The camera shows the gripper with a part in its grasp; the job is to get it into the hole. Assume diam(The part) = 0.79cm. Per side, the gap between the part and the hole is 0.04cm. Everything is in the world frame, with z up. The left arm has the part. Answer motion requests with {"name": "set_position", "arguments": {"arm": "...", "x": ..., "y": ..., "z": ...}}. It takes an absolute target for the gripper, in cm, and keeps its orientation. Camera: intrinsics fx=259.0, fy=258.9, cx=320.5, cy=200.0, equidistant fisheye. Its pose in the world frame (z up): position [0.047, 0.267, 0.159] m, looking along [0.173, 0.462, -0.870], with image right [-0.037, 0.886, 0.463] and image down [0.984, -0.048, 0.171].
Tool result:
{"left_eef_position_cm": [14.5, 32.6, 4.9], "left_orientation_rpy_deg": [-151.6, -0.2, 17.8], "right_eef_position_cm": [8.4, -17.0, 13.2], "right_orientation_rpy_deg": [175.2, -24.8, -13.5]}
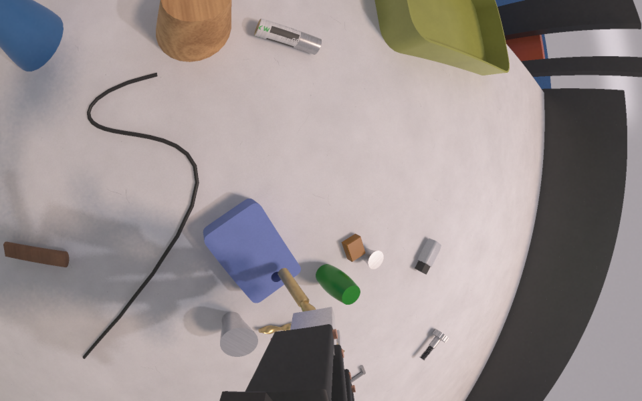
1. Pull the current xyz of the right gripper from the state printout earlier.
[8.4, -17.0, 13.2]
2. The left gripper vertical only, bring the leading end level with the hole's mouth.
{"name": "set_position", "arguments": {"arm": "left", "x": 14.5, "y": 32.6, "z": 4.2}}
